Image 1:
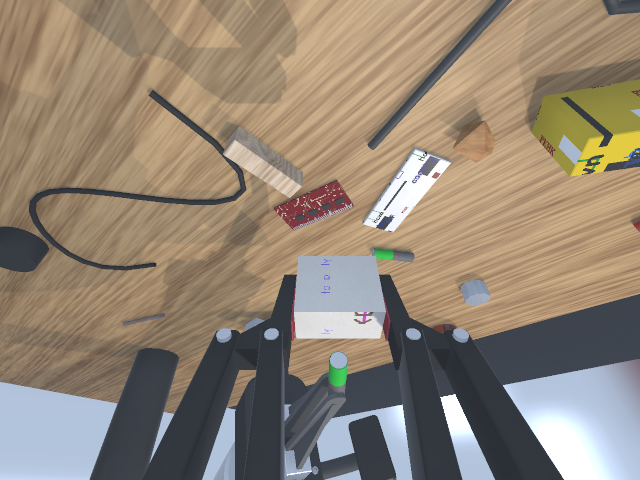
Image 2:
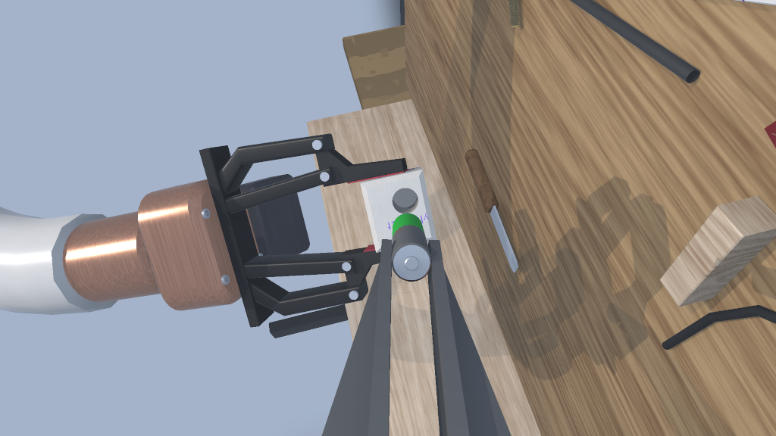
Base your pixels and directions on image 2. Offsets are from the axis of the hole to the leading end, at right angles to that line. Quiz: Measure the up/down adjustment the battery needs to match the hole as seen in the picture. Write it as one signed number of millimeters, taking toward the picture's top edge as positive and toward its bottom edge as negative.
+2.1 mm
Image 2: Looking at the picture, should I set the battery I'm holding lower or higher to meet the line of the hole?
higher
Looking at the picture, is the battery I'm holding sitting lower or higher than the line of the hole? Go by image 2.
lower
